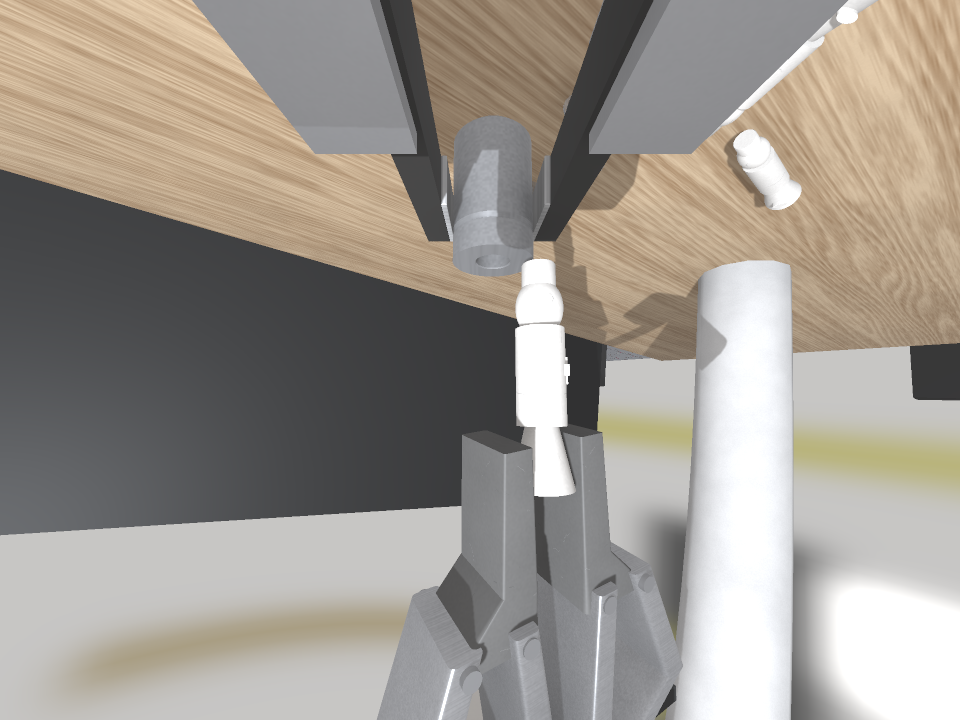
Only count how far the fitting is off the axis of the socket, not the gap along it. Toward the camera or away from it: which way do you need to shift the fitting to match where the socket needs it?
Away
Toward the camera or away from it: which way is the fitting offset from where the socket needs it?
Toward
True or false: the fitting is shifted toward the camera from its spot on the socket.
True
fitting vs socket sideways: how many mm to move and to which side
12.9 mm, left
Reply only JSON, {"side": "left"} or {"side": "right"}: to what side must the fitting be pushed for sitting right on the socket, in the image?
{"side": "left"}
